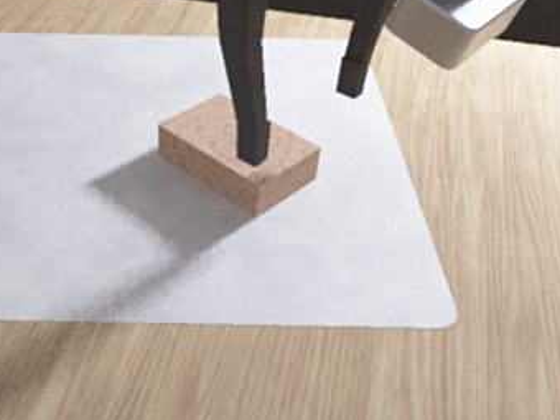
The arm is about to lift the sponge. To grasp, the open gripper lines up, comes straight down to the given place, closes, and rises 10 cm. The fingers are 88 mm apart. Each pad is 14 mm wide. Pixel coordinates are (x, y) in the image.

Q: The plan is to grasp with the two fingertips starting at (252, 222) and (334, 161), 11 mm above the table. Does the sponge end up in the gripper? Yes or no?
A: No
